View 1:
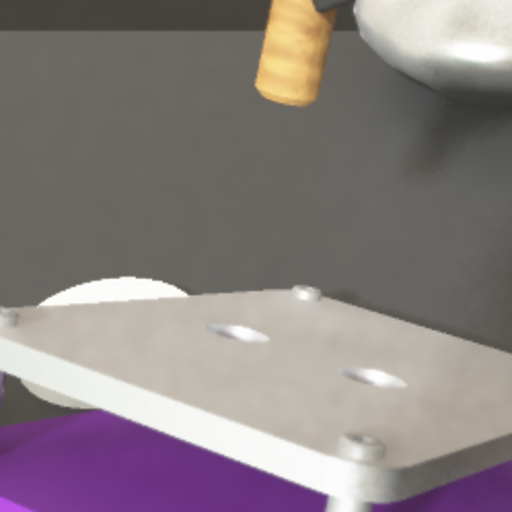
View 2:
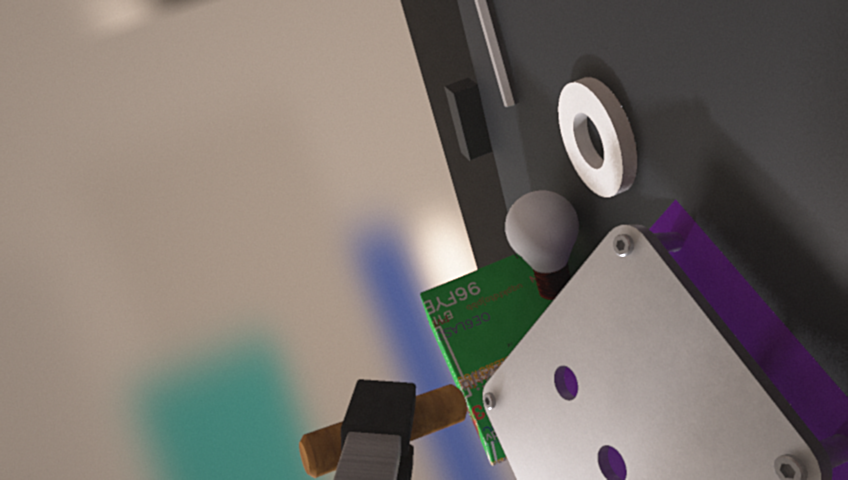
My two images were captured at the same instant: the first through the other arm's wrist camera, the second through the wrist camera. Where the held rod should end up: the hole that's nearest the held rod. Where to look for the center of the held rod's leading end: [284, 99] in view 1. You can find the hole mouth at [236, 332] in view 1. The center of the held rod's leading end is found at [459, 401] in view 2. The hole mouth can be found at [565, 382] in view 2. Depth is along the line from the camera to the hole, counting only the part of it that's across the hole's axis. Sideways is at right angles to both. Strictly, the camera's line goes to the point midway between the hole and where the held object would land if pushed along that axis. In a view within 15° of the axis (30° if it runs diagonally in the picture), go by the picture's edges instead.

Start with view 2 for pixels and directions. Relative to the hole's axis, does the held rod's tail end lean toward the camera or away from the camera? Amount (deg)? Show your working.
Tip at [459, 401]
30 mm back along its center line: [345, 442]
If it were straight, that would be at [345, 426]
The difference has a component of 3.4 px away from the camera
At about 1.5 px/mm, that's 3.4 / 1.5 = 2.3 mm
Its tail end leans asin(2.3 / 30) = 4° that way, so its tip points toward the camera
Answer: Away, 4°

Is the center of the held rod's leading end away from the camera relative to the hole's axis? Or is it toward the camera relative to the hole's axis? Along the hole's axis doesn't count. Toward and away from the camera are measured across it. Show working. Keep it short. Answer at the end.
View 2: tip at [459, 401], hole at [565, 382]
View 1: tip at [284, 99], hole at [236, 332]
Let g be the gap along the axis, d the offset away from view 2's camera, and s the offset downward in view 2
s ≈ -1.2 mm
In view 2 it looks 25.9 mm out along the axis: 0.76 g + 0.65 d = 25.9
In view 1 it looks 34.6 mm out along the axis: 0.98 g - 0.12 d - 0.16 s = 34.6
Solving: g = 35.0 mm, d = -1.1 mm
Answer: Toward

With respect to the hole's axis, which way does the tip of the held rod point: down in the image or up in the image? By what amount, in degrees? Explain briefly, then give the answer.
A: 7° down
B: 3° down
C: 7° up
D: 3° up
Tip at [459, 401]
30 mm back along its center line: [345, 442]
If it were straight, that would be at [345, 426]
The difference has a component of 16.6 px down in the image
At about 4.74 px/mm, that's 16.6 / 4.74 = 3.5 mm
Its tail end leans asin(3.5 / 30) = 7° that way, so its tip points up in the image
Answer: C

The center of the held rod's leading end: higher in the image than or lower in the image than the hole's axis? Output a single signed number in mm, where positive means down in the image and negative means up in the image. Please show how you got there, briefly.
Tip at [459, 401], hole at [565, 382]
Gap along the axis ≈ 35.0 mm
Pushed straight in, it lands at [566, 378]
Its miss has a component of 4.6 px up in the image
Scale that way ≈ 3.78 px/mm
Offset = 4.6 / 3.78 = 1.2 mm
Answer: -1.2
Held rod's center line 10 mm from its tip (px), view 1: [299, 32]
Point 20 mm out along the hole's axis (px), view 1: [263, 200]
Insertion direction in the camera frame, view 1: [-0.21, 0.97, 0.09]
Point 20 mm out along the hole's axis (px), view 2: [507, 395]
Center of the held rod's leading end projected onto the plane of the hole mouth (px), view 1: [237, 330]

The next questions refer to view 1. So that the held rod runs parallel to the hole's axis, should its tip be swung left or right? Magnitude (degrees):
0°
